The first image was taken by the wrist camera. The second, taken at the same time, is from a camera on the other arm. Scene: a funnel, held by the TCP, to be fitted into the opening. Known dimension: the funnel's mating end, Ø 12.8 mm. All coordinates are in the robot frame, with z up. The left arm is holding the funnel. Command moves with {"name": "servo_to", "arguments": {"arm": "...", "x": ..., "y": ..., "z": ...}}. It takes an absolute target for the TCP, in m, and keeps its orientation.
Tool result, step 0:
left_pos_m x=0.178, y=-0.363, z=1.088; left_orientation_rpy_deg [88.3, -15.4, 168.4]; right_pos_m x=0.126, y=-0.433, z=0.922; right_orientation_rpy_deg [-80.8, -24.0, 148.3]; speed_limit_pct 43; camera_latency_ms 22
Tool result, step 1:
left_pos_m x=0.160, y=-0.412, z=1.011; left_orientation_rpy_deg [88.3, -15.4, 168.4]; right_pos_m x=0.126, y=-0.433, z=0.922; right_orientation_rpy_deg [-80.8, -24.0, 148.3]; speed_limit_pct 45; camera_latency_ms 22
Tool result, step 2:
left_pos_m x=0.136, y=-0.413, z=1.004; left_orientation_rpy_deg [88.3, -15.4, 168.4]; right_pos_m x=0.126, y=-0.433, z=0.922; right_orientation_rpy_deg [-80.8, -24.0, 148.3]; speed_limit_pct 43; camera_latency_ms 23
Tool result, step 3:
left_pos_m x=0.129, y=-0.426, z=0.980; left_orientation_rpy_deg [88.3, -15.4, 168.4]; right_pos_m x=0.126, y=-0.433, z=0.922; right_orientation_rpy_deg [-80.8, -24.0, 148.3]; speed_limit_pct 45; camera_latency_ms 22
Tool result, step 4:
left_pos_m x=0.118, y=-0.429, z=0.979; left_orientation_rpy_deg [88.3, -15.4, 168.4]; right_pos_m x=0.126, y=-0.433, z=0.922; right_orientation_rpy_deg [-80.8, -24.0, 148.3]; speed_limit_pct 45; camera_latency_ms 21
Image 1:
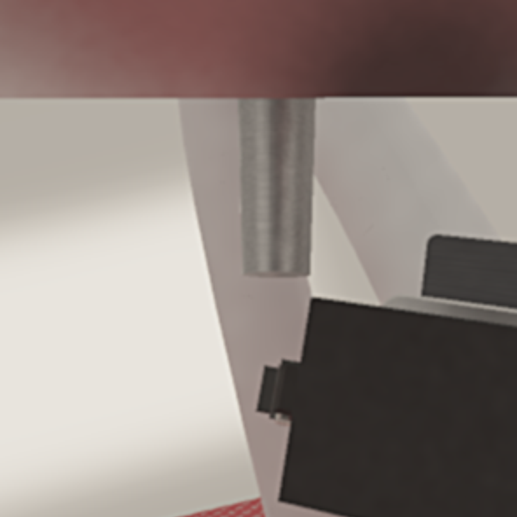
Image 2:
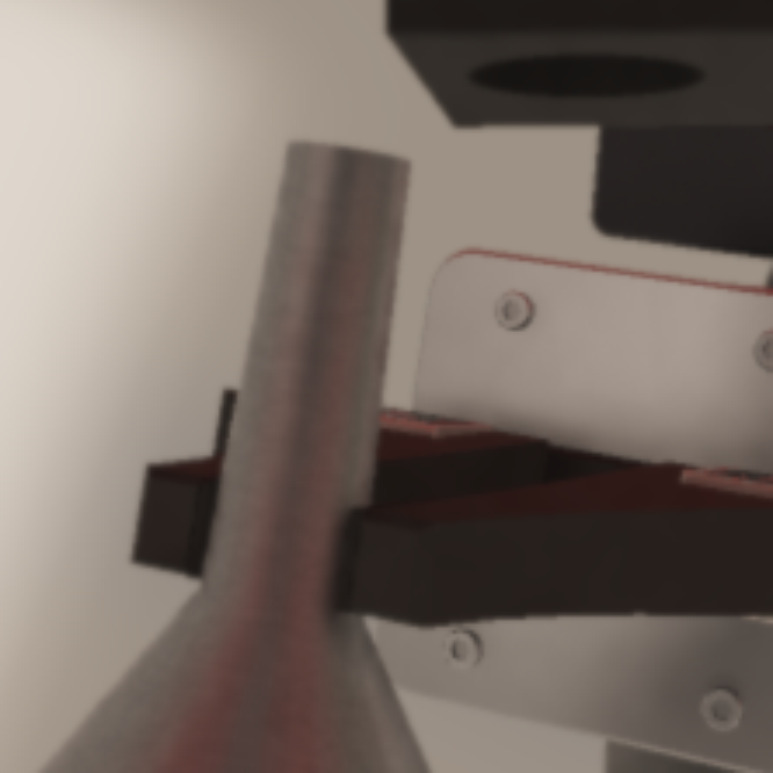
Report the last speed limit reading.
45%
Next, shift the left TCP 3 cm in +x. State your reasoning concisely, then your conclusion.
Now at x=0.118, y=-0.429, z=0.979
Move by x=0.030, y=0.000, z=0.000
x: 0.118 + 0.030 = 0.148
y: -0.429 + 0.000 = -0.429
z: 0.979 + 0.000 = 0.979
Answer: {"name": "servo_to", "arguments": {"arm": "left", "x": 0.148, "y": -0.429, "z": 0.979}}
